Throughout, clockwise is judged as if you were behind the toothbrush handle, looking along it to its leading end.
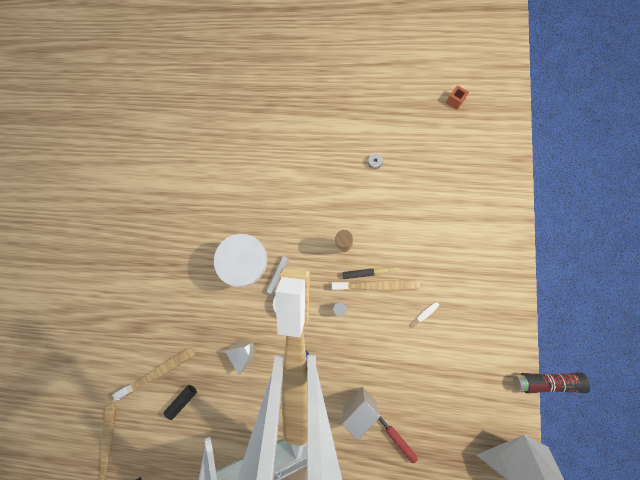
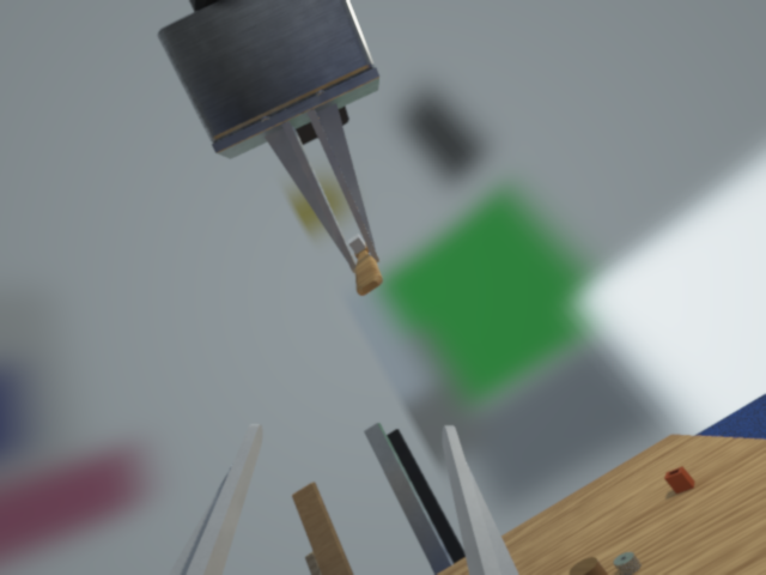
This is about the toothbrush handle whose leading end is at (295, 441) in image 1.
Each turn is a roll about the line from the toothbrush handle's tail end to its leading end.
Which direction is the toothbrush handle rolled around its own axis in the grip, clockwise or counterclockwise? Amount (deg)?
clockwise, 10°

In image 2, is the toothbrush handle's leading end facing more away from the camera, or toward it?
toward
